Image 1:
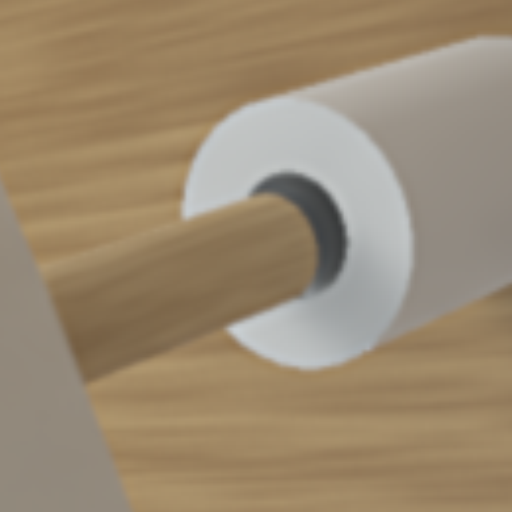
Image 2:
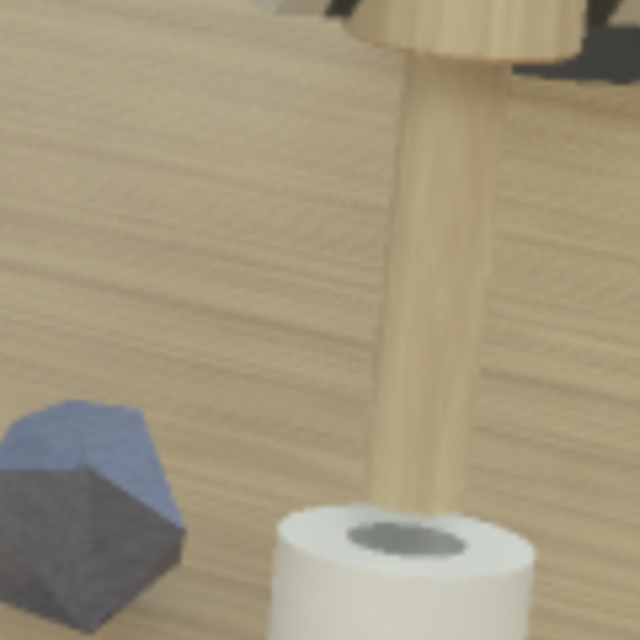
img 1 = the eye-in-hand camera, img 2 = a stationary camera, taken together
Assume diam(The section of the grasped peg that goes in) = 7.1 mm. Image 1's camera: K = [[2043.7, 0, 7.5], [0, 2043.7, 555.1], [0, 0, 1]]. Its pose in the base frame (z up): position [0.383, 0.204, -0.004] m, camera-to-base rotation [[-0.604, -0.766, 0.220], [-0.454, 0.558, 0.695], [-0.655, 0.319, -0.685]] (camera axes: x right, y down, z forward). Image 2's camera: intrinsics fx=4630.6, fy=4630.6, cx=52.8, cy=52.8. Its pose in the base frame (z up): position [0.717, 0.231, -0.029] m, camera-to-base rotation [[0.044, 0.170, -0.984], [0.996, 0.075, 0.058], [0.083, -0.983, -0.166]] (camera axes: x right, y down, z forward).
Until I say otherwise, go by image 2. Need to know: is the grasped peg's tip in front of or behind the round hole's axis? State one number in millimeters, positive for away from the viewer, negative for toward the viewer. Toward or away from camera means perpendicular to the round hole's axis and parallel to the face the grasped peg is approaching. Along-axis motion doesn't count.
0

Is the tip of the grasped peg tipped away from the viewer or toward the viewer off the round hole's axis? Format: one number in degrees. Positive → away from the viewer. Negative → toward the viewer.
0

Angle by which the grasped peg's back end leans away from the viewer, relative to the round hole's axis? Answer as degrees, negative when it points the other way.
0

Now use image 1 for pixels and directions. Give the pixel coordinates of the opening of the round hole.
(292, 235)

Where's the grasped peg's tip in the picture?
(269, 249)

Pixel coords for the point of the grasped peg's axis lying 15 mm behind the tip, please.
(121, 304)

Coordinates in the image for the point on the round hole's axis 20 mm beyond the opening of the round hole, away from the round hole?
(97, 310)

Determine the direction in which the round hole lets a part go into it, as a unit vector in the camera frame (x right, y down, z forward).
[0.66, -0.32, 0.68]

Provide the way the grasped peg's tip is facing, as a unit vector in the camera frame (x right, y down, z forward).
[0.66, -0.31, 0.68]

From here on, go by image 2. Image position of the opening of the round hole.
(406, 540)

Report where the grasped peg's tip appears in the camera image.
(412, 501)

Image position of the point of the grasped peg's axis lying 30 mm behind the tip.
(457, 65)

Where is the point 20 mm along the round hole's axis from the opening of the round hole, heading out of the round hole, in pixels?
(435, 251)

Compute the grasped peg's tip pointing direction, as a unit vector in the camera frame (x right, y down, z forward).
[-0.09, 0.98, 0.17]

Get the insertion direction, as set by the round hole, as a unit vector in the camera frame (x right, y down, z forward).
[-0.08, 0.98, 0.17]

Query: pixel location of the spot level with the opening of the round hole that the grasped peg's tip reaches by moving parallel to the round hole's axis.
(408, 539)

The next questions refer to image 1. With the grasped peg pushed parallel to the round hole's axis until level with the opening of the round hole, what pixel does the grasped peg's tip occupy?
(293, 240)

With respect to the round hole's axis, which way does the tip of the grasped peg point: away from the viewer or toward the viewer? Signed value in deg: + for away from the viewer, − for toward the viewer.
0
